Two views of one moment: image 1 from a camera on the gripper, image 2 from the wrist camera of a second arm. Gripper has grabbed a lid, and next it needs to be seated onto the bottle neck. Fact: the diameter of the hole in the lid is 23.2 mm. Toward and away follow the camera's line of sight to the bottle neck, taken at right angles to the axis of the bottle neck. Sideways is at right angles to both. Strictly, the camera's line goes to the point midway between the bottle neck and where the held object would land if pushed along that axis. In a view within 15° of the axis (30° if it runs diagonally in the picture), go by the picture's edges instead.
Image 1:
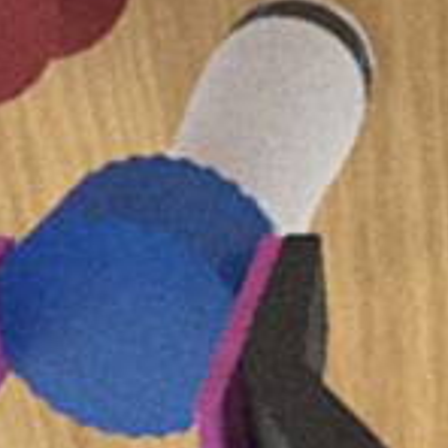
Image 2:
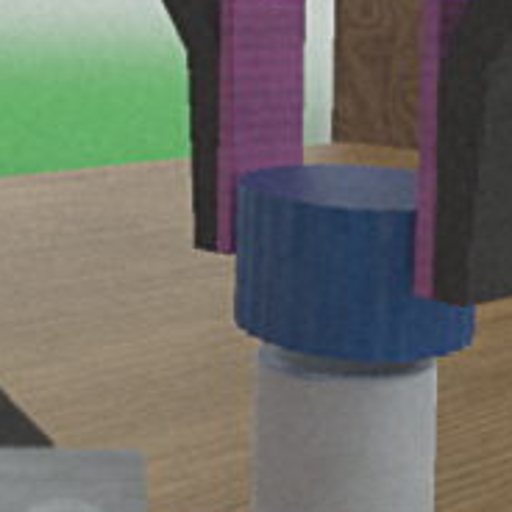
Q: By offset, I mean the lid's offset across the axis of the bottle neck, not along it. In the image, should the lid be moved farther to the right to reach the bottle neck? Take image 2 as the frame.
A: No
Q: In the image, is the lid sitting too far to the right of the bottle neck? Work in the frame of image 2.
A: Yes
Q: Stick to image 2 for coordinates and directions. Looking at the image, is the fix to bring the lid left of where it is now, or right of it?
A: The fix is to bring it left.
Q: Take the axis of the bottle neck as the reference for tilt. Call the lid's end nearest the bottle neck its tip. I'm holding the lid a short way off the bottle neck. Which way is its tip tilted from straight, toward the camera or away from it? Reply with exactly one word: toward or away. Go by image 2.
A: away
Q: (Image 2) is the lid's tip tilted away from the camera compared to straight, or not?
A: yes
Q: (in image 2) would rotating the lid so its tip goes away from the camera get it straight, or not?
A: no
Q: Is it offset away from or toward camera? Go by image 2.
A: Toward
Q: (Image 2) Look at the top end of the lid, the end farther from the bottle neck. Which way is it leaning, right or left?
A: Right
